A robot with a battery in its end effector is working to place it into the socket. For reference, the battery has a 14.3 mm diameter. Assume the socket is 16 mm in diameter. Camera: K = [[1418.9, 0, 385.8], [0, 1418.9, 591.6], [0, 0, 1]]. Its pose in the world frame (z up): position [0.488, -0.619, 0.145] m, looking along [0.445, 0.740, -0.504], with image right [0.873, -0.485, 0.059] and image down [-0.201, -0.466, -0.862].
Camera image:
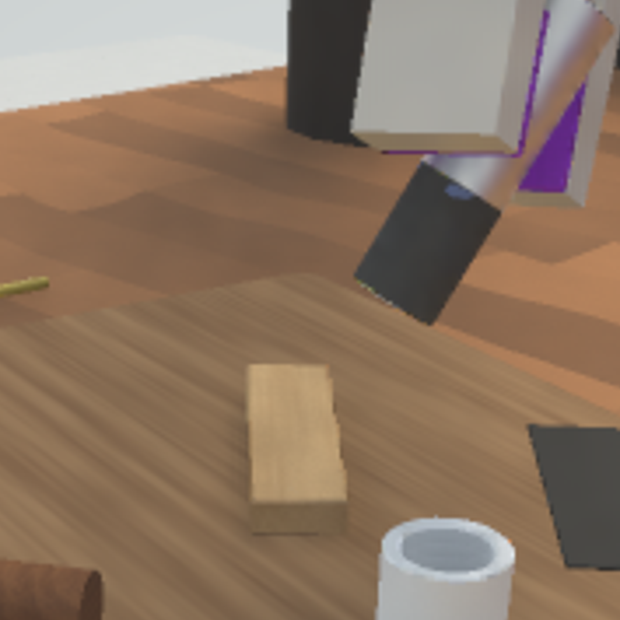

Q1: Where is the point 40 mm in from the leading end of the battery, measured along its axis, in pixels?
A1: (536, 64)
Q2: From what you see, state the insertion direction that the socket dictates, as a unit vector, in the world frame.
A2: [0.00, 0.00, -1.00]
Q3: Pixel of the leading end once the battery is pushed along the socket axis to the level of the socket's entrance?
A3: (376, 548)
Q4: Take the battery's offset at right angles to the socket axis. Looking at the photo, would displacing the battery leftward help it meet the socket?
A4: No
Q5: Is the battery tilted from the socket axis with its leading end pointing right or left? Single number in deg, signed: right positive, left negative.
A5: -28
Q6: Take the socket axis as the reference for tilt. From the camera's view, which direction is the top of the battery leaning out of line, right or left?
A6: Right
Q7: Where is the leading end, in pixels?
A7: (391, 302)
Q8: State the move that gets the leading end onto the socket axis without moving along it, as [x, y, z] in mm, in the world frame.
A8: [11.4, -4.4, 0.0]
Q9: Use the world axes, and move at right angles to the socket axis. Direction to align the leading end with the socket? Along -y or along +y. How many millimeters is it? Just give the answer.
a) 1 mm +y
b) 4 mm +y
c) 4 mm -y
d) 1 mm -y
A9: c
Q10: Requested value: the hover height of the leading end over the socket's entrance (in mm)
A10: 43 mm
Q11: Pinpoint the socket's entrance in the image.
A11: (448, 547)
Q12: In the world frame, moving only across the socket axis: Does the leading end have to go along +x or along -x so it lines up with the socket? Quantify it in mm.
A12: +x, 11 mm
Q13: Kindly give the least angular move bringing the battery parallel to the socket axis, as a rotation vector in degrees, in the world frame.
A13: [-3, -31, 0]
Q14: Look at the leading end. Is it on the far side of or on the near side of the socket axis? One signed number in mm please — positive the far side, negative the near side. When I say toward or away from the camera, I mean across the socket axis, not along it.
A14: -2
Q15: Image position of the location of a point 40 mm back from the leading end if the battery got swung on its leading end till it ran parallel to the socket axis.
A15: (409, 22)
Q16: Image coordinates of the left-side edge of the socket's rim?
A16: (400, 543)
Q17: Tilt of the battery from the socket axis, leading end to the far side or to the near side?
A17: Near side
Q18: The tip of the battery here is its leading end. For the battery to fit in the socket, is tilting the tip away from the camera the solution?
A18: Yes
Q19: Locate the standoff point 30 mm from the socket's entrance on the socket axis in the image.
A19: (463, 380)
